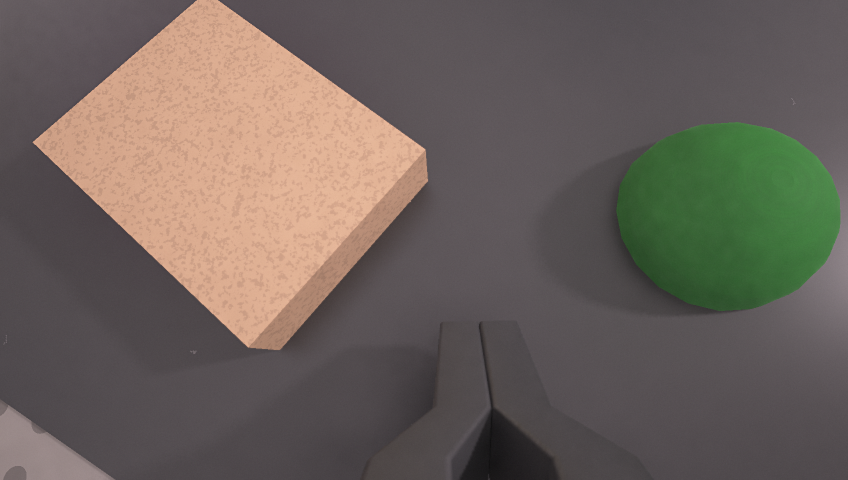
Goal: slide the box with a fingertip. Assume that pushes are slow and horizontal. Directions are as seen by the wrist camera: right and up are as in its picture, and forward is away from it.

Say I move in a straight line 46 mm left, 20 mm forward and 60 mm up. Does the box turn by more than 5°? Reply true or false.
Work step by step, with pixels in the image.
The push goes from (478, 356) to (325, 148).
In the image, it goes mostly up.
The center of mass is at (241, 162). Projected to the push's height, it's at (244, 165).
The push's line passes right of the center of mass.
Pushing up, right of the center of mass, turns it counterclockwise.
Answer: true

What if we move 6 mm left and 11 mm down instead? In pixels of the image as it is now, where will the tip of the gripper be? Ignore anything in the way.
(454, 398)
